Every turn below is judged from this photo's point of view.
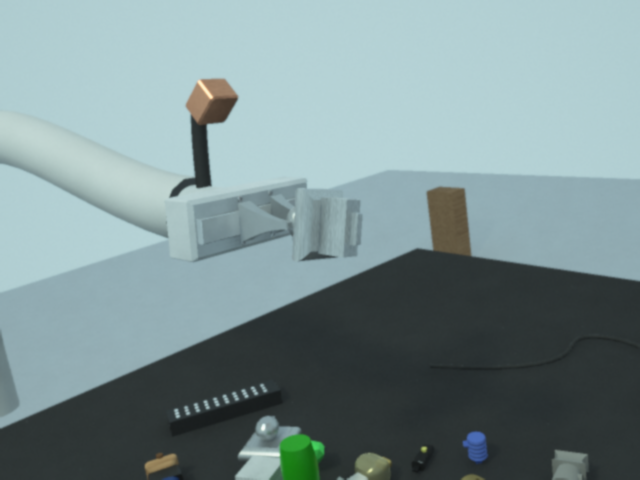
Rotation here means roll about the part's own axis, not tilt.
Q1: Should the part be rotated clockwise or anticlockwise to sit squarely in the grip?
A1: anticlockwise
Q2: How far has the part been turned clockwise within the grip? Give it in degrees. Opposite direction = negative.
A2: 9
